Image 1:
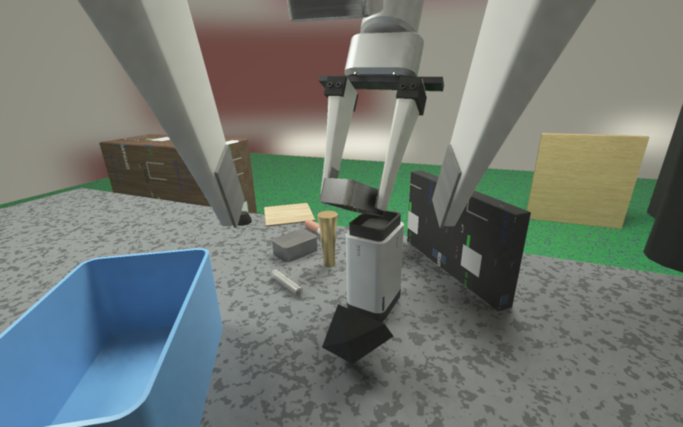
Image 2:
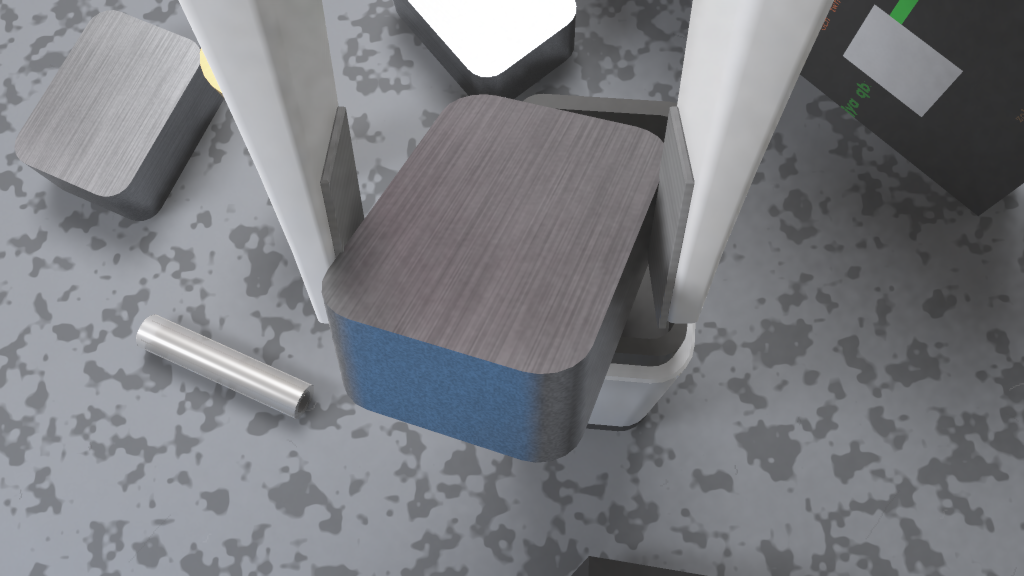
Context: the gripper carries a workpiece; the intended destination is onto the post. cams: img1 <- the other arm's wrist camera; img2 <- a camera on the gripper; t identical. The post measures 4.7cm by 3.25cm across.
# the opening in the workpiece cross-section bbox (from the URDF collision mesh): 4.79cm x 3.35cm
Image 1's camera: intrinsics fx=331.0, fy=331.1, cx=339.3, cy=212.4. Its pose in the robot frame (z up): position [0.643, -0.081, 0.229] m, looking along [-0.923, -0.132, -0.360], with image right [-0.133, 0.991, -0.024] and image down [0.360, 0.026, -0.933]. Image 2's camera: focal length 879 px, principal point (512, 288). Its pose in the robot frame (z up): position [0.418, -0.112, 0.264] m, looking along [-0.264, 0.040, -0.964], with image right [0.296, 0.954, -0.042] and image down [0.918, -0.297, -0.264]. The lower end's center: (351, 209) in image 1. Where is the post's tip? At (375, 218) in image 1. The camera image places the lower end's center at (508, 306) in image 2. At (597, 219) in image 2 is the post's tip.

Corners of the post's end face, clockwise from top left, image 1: (346, 224), (370, 207), (402, 212), (382, 231)
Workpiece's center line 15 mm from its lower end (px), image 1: (355, 191)
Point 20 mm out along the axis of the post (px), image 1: (376, 196)
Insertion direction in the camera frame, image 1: [0.02, 0.93, 0.36]
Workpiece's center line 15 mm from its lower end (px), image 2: (508, 237)
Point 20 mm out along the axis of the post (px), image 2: (604, 174)
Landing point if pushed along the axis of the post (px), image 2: (511, 325)
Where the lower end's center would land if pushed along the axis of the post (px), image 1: (351, 223)

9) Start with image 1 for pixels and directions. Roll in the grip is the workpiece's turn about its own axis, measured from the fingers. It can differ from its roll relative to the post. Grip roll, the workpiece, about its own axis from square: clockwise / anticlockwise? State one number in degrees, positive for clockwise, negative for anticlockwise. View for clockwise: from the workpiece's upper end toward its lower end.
21

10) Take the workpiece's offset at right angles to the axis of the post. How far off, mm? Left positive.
21 mm

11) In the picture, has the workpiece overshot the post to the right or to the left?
It has overshot to the left.

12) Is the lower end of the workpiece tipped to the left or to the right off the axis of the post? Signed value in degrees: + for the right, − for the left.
-11

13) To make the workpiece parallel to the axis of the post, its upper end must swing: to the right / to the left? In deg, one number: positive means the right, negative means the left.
-11

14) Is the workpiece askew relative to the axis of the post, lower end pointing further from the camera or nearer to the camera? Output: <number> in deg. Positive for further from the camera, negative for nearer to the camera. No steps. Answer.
-25

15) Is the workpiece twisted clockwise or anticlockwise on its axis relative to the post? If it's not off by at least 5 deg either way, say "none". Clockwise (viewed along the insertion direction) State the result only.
Clockwise

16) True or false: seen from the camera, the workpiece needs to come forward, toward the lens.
False

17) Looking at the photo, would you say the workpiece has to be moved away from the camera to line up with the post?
Yes
